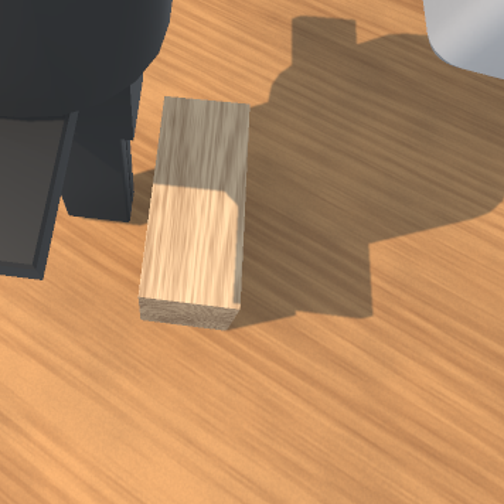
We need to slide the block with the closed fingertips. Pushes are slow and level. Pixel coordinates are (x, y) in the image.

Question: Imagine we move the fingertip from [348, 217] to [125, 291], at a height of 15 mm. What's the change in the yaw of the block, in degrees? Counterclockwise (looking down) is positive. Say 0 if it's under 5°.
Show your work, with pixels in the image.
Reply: In the image, it goes mostly left.
The center of mass is at [194, 212].
The push's line passes below the center of mass.
Pushing left, below the center of mass, turns it clockwise.
Answer: -50
